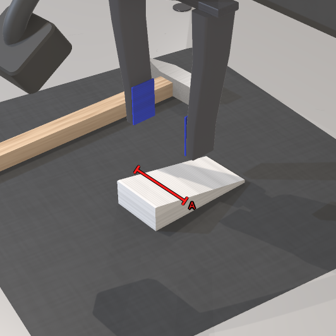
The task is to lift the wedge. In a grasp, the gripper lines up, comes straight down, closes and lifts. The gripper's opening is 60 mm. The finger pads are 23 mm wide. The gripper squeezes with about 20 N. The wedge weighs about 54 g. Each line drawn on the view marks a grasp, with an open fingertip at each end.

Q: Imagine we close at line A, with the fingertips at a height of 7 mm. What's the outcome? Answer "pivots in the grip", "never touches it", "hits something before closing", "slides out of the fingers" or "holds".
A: hits something before closing
